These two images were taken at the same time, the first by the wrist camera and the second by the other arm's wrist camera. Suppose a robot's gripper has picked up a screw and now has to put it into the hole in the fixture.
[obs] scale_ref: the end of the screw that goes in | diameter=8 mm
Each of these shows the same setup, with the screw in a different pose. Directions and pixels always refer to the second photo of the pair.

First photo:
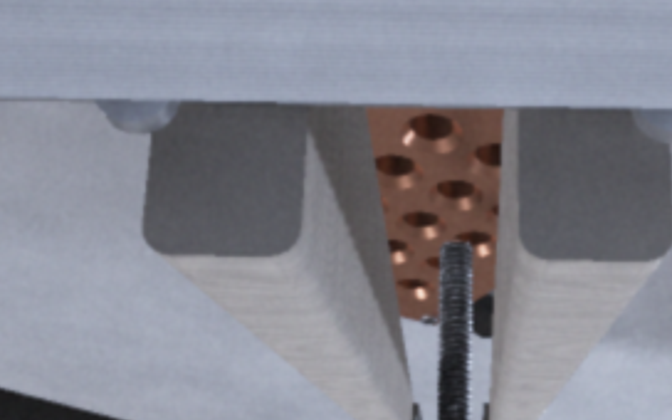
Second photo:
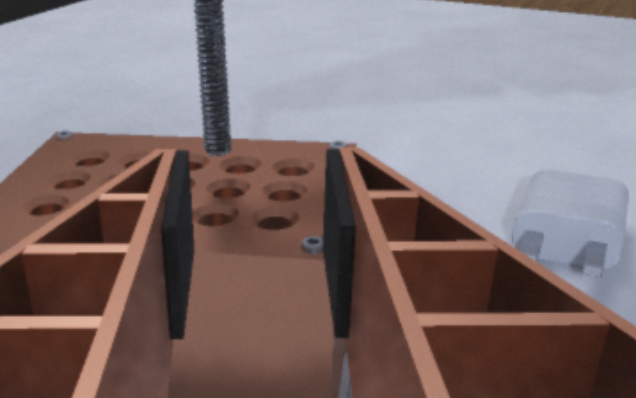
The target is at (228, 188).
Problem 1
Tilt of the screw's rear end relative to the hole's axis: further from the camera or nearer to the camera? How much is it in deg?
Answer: 0 deg

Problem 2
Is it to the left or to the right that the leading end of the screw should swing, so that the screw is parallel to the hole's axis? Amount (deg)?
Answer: 0 deg

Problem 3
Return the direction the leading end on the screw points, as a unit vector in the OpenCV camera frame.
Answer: [0.04, 0.89, 0.46]

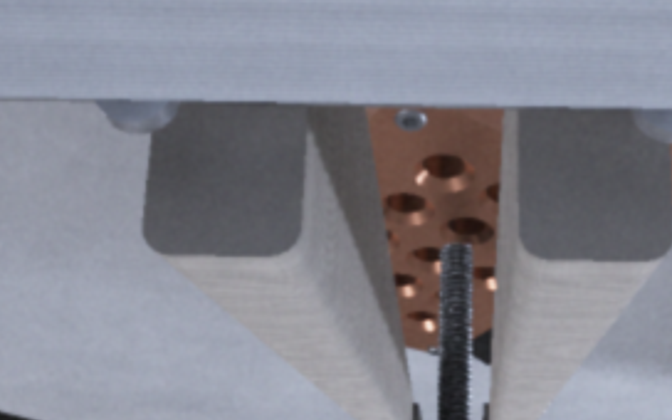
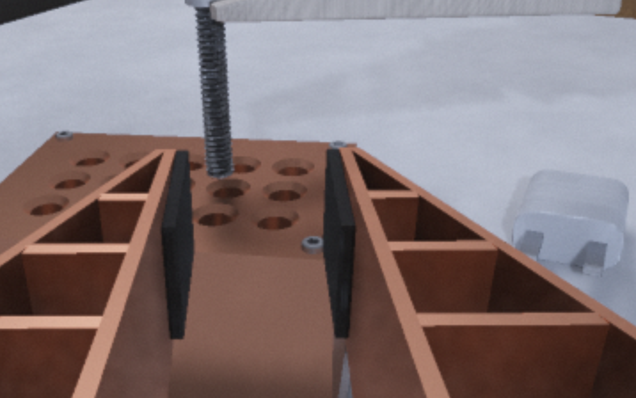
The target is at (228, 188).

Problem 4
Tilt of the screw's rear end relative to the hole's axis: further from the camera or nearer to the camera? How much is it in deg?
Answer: 0 deg

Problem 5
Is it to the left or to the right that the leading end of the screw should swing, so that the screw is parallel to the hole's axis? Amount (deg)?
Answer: 0 deg

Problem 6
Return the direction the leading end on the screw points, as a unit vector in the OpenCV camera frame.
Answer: [0.04, 0.89, 0.46]

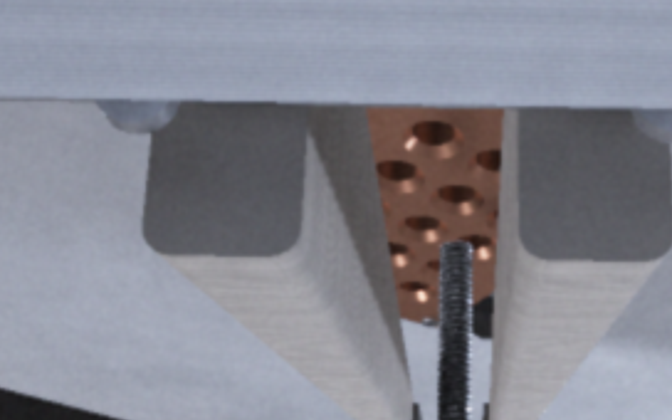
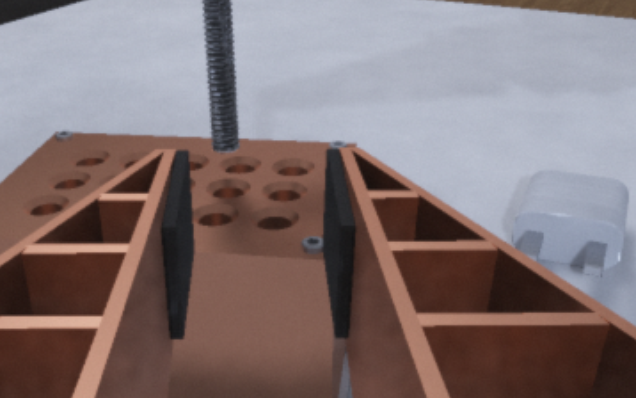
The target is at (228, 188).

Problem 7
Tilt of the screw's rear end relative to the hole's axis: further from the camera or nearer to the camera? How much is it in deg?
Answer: 0 deg

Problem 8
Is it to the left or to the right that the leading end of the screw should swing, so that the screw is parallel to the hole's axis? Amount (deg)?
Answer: 0 deg

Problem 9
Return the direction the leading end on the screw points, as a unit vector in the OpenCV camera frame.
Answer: [0.04, 0.89, 0.46]

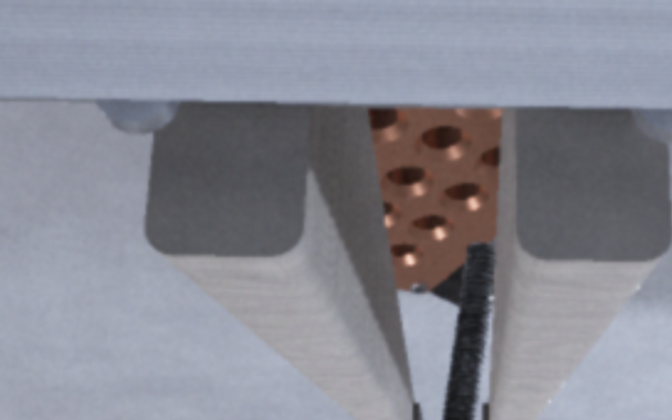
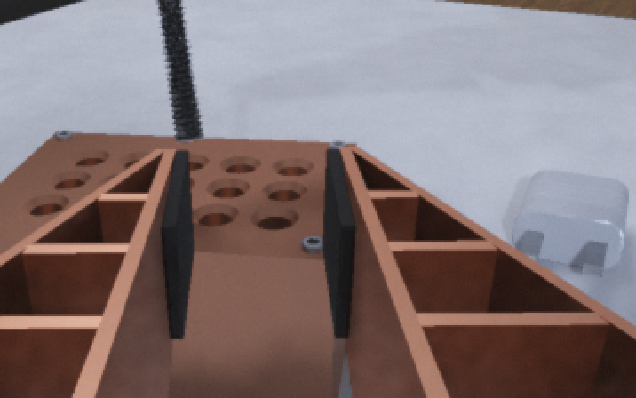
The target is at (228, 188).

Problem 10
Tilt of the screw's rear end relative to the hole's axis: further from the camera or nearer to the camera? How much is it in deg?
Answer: 13 deg further

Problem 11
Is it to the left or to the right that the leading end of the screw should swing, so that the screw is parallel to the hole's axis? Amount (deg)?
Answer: 4 deg left

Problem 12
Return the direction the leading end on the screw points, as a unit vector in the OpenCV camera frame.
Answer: [0.13, 0.96, 0.24]
